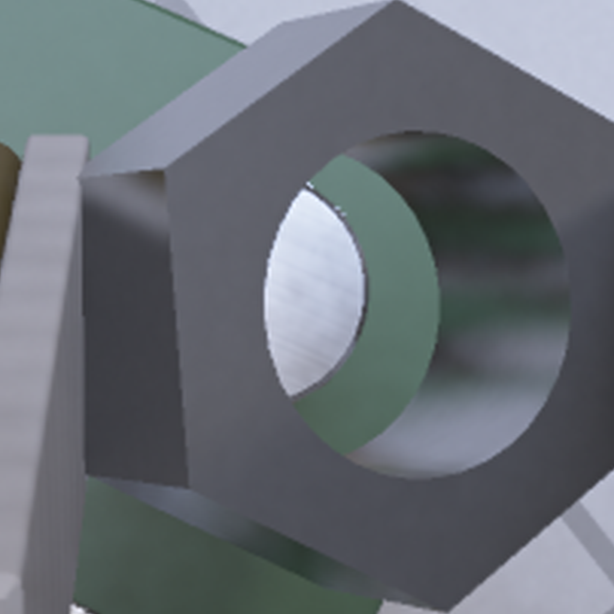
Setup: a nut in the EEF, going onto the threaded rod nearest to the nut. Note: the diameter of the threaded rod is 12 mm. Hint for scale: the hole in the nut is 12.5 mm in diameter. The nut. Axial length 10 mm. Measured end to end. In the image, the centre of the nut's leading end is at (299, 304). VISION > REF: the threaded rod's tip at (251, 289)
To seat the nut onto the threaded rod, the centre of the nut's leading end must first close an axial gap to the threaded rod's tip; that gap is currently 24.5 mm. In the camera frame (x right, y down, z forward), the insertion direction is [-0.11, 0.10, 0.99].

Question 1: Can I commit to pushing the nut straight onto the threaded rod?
No. Swing the nut's tail end 19 deg left, pivoting on its leading end. Move the nut 0.7 mm right and 1.3 mm toward the top of the picture. Then slide it straight on.
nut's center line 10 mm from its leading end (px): (419, 303)
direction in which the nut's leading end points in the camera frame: [-0.42, 0.08, 0.90]
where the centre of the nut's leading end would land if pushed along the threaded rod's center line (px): (237, 316)
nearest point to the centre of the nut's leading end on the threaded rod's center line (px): (316, 271)
